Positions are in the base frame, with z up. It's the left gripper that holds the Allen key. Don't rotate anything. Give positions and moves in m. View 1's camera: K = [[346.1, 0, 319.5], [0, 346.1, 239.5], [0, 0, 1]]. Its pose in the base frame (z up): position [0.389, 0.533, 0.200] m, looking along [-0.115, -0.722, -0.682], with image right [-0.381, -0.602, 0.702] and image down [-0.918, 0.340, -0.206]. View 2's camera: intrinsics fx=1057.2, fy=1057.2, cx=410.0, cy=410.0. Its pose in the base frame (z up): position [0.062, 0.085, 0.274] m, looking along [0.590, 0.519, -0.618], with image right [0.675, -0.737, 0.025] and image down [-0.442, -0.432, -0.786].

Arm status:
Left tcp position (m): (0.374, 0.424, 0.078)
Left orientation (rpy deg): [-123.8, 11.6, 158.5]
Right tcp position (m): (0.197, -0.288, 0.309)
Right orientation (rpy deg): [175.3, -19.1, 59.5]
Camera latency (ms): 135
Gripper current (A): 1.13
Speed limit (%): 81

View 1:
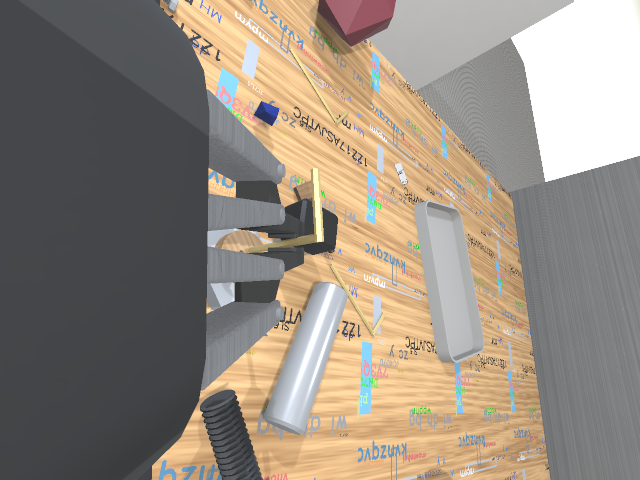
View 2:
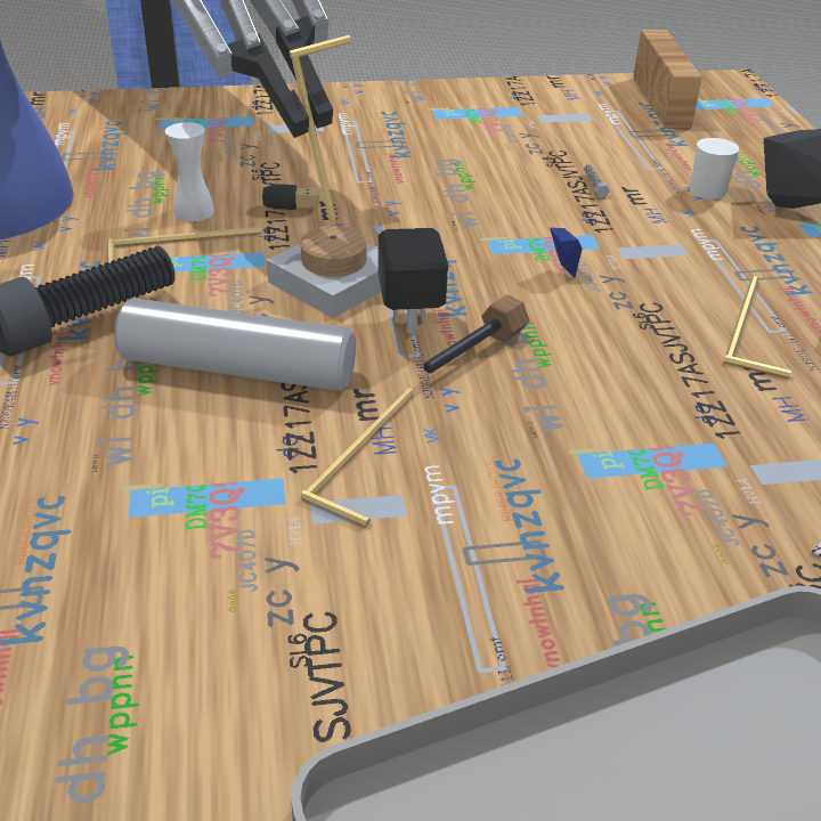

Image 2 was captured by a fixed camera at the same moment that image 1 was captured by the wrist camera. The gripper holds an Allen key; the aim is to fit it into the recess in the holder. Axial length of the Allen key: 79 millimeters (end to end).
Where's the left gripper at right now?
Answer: (0.374, 0.424, 0.078)
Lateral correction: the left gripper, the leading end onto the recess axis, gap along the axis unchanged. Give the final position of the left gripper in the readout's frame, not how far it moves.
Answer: (0.374, 0.424, 0.078)
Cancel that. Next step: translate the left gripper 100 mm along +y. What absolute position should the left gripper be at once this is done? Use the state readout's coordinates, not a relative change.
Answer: (0.374, 0.524, 0.078)
